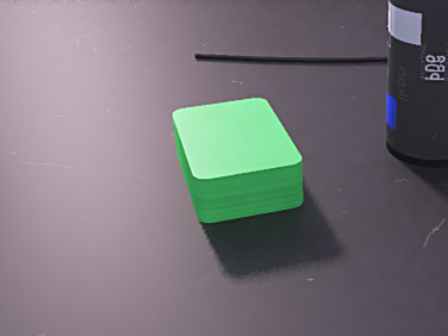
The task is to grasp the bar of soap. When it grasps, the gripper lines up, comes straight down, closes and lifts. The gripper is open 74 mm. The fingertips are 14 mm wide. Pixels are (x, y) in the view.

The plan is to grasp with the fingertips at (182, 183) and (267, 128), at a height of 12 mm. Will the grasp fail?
Yes
